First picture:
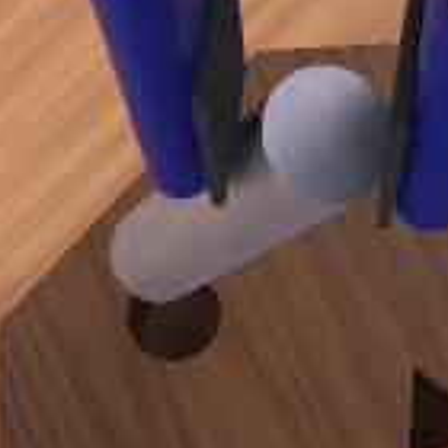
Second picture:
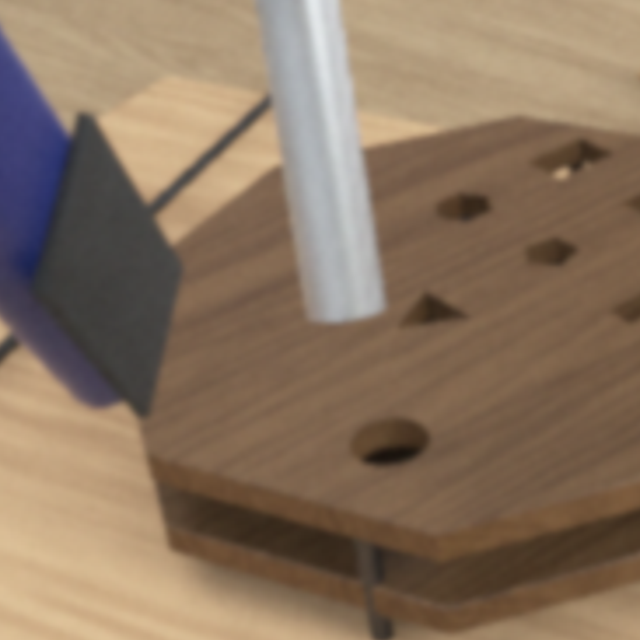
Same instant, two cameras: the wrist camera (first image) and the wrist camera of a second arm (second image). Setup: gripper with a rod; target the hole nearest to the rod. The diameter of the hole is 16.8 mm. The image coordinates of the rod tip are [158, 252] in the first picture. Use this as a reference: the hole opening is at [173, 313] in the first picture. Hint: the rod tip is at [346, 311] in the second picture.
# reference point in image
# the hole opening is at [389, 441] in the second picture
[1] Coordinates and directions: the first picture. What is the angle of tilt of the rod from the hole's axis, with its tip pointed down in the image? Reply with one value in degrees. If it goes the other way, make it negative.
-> -2
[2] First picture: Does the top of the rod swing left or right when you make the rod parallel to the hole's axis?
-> Left
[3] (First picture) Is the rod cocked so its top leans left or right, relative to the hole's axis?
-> Right
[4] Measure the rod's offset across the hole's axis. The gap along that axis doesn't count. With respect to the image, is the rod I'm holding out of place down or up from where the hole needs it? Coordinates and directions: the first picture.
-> up
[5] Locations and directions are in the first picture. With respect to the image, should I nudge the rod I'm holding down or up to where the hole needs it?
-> down
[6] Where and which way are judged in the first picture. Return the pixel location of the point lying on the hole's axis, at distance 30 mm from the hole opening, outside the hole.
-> [156, 283]
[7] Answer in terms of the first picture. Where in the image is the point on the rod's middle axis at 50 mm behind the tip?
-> [249, 189]
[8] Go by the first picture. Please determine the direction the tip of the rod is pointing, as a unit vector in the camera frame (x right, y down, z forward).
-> [-0.31, 0.25, 0.92]
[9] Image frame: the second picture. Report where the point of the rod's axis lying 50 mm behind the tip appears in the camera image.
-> [305, 56]
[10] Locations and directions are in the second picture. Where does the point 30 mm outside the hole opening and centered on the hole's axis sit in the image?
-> [371, 320]
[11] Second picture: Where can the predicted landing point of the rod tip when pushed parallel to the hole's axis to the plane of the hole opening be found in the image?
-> [368, 444]
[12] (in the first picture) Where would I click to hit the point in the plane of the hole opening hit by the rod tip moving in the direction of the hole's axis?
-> [177, 289]
